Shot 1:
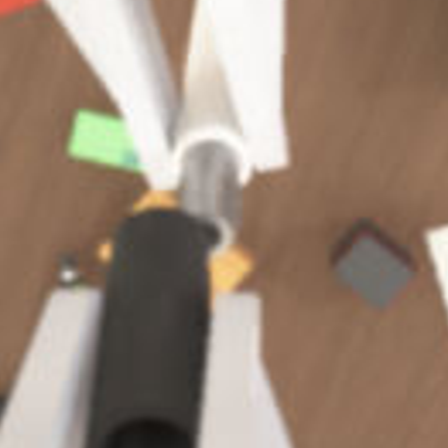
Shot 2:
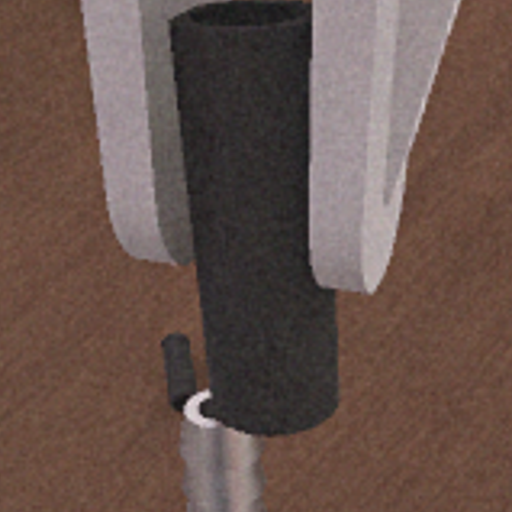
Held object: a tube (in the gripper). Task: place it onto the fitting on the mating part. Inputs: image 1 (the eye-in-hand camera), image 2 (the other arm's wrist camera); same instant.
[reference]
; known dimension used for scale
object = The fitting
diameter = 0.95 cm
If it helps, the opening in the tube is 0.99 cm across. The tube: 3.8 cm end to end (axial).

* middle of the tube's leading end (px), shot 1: [160, 246]
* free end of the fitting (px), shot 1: [205, 236]
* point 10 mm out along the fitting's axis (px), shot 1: [201, 278]
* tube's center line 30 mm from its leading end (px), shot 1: [152, 400]
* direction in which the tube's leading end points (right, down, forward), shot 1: [-0.04, -0.44, 0.90]
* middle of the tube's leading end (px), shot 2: [275, 402]
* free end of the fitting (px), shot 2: [219, 407]
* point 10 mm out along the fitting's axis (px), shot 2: [214, 324]
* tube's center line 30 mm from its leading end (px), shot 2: [254, 111]
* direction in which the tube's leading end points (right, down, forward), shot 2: [0.04, 0.84, 0.54]
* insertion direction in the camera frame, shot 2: [-0.01, 0.83, 0.56]
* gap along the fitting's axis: 1 mm
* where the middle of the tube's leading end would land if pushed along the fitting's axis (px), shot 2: [276, 411]
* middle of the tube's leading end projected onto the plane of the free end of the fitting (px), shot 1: [161, 241]
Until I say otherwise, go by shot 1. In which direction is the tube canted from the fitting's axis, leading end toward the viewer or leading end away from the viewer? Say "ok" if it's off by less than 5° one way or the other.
ok
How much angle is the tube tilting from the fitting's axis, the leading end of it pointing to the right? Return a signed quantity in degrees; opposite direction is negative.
-3
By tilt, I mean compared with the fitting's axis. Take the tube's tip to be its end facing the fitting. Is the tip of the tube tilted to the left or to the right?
The tip is tilted to the left.
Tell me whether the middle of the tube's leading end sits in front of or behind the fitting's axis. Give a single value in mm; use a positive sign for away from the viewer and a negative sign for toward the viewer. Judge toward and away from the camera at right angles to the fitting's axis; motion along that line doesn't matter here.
+2
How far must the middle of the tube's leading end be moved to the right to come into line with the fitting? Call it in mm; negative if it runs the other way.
+6
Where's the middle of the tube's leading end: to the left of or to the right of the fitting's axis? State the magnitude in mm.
left, 6 mm
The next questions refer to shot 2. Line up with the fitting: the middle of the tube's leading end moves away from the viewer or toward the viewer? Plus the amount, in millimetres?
away, 1 mm
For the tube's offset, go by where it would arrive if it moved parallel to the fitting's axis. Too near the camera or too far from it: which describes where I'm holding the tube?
Too near the camera.
